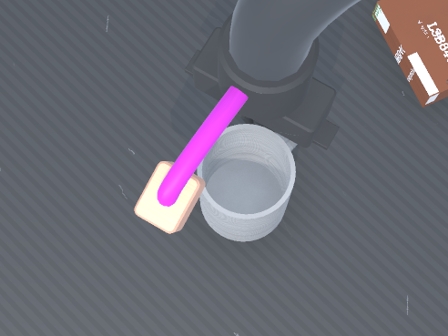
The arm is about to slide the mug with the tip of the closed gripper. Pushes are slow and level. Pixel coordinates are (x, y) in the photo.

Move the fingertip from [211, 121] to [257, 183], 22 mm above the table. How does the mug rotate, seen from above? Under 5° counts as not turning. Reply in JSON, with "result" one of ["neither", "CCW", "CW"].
{"result": "CW"}
